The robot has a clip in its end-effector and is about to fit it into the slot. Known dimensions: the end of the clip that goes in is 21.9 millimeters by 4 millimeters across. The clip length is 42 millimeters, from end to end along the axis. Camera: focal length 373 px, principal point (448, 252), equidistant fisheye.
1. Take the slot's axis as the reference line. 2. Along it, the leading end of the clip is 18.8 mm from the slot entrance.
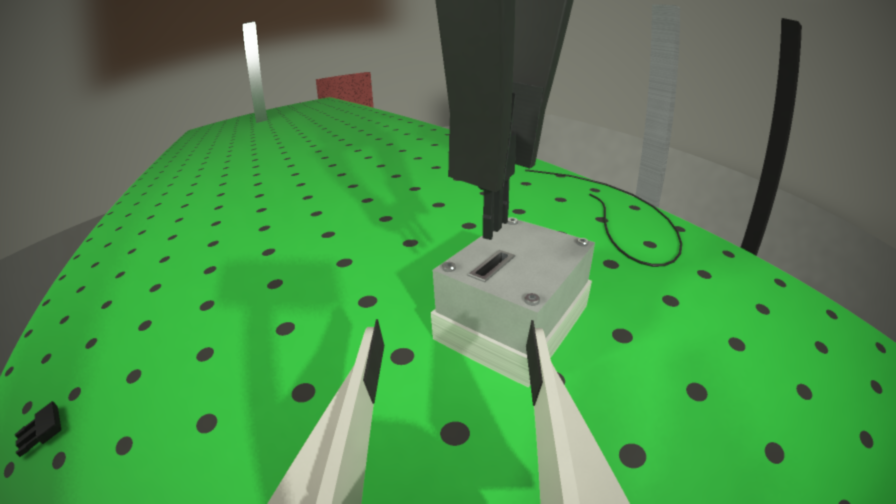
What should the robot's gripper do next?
Twist the clip 9° clockwise, as seen from its rear end. Shift the clip 1 mm left and 2 mm to the far side. Then push it straight in.
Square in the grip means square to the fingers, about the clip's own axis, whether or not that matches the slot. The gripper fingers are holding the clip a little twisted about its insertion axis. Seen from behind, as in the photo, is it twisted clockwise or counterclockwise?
Counterclockwise
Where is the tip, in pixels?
(495, 229)
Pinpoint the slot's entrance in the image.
(492, 263)
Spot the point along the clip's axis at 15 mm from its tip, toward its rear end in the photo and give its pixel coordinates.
(496, 198)
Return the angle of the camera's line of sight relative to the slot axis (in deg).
58°
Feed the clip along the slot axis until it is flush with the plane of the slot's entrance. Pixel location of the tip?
(494, 265)
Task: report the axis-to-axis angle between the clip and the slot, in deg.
1°
